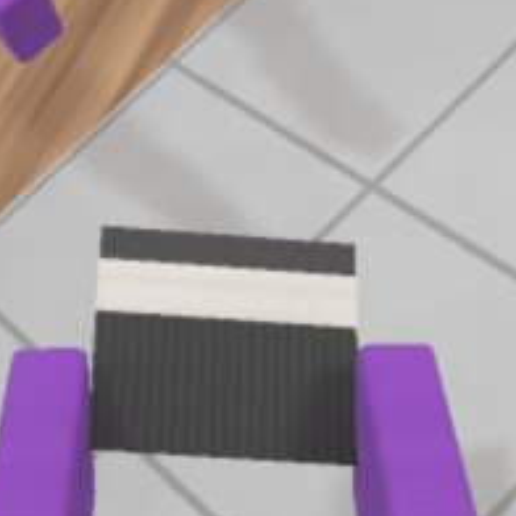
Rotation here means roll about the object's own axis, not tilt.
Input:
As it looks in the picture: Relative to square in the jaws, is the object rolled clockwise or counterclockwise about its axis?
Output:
Clockwise

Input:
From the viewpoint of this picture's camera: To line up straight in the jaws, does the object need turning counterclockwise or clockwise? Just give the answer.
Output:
Counterclockwise

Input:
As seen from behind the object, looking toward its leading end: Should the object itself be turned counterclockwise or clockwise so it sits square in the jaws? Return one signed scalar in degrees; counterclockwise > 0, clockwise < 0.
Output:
6.2
